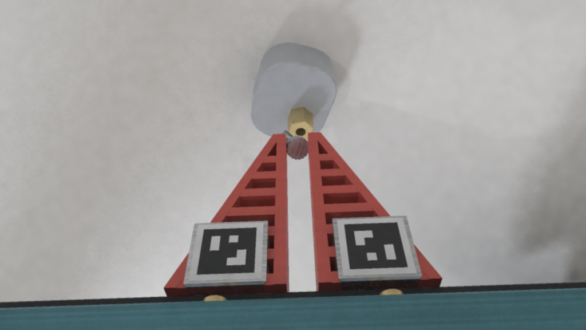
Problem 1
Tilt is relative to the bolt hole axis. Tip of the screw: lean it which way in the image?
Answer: Right

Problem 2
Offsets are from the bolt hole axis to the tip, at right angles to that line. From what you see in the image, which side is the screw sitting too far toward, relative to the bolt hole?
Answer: The left

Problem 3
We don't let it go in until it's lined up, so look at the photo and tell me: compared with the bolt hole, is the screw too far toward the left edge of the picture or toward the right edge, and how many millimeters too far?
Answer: Toward the left edge, 5.3 mm

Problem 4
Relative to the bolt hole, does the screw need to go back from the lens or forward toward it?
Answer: Back from the lens, 4.3 mm.

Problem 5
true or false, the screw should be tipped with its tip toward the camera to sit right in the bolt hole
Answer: true
